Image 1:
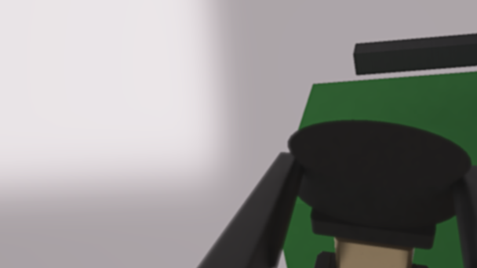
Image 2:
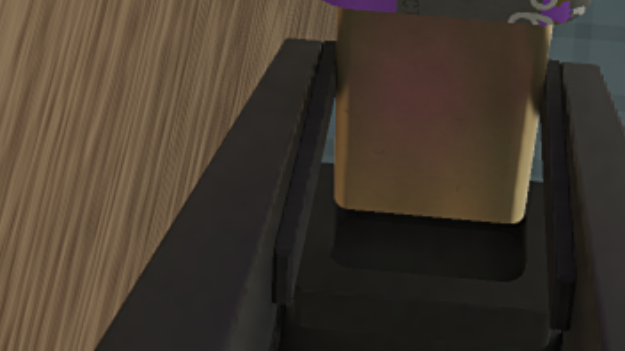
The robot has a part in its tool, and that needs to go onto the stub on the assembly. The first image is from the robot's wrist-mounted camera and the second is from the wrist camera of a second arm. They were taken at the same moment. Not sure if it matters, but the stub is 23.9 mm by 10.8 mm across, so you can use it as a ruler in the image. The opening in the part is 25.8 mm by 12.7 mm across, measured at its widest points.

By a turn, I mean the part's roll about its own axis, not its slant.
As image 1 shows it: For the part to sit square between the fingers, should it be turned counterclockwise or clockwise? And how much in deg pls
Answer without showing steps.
4 degrees counterclockwise
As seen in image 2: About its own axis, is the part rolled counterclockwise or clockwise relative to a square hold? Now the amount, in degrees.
4 degrees counterclockwise
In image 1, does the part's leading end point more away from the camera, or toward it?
Away
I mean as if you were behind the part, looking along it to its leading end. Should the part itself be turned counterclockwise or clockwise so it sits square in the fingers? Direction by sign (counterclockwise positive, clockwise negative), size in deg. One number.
4
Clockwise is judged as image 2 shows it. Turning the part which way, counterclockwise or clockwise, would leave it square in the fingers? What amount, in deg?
4 degrees clockwise
